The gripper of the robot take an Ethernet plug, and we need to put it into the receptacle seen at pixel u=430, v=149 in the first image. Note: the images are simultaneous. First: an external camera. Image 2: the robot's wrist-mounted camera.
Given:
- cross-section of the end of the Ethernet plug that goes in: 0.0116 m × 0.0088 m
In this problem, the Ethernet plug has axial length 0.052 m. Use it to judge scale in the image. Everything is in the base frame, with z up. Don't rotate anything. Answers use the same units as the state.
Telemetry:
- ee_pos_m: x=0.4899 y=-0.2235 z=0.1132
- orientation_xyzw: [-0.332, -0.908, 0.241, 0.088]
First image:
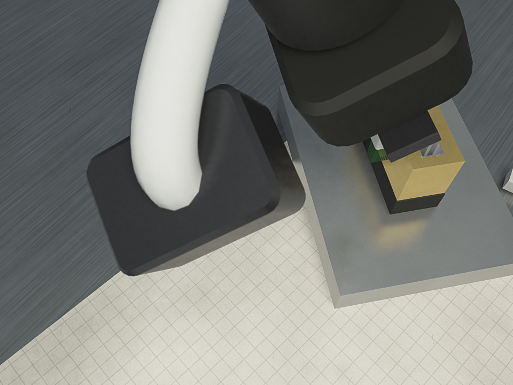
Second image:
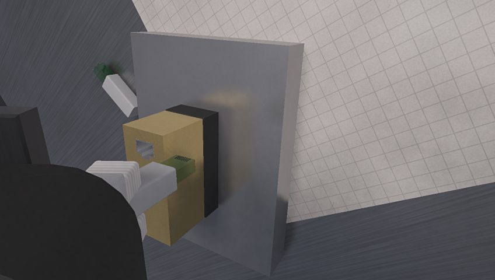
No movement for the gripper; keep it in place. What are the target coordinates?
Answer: x=0.4899 y=-0.2235 z=0.1132

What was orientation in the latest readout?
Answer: [-0.332, -0.908, 0.241, 0.088]
